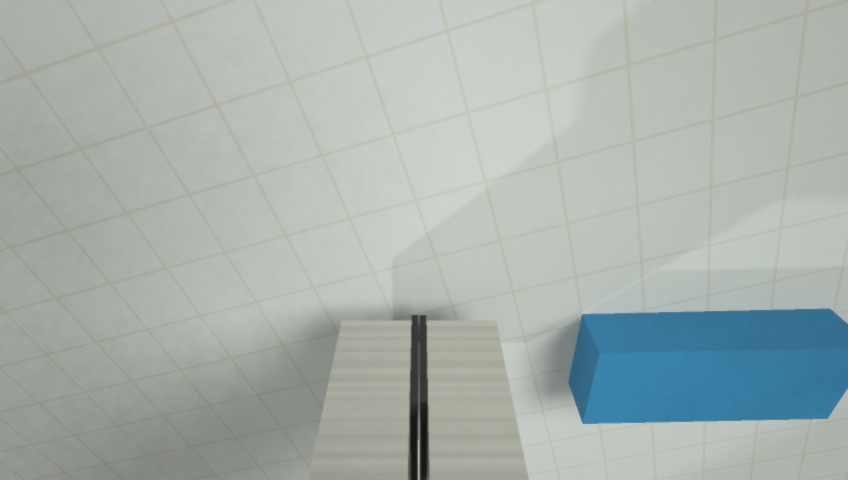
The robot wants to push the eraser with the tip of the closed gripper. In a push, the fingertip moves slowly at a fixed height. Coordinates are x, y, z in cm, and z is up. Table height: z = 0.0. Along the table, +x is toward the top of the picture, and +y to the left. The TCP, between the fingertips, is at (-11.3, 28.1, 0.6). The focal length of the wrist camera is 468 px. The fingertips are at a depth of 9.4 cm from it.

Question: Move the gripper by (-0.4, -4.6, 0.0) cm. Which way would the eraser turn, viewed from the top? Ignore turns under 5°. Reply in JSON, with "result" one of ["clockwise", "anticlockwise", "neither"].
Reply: {"result": "neither"}
